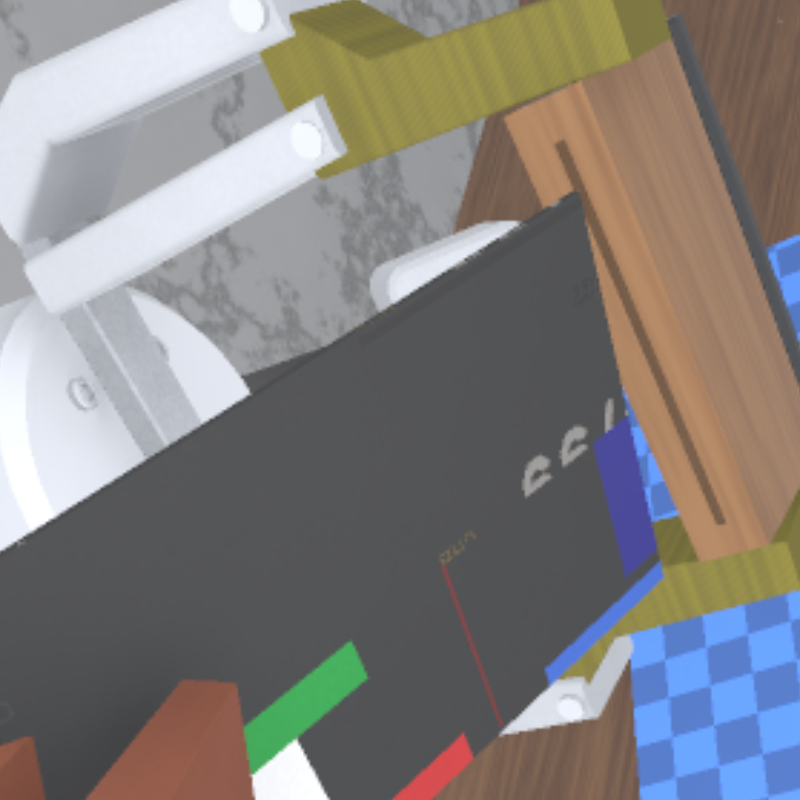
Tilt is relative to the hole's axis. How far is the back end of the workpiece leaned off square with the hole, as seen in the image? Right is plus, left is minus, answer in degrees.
-18°
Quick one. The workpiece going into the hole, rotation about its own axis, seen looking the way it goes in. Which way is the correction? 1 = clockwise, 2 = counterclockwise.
2
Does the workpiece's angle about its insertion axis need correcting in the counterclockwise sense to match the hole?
Yes.
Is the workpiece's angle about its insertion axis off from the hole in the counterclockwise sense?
No.
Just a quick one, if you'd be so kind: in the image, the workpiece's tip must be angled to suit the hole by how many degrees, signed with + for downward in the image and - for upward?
+9°
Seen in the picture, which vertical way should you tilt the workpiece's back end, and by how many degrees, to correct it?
Up, 9°
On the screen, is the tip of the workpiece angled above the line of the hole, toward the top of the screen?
Yes
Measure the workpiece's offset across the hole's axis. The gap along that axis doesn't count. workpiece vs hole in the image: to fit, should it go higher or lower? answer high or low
high
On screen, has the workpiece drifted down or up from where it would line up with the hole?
Down
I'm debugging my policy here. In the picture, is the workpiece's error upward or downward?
Downward
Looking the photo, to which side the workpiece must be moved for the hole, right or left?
Left
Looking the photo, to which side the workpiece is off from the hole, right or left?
Right
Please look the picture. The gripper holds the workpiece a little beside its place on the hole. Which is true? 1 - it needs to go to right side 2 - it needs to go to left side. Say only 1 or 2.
2
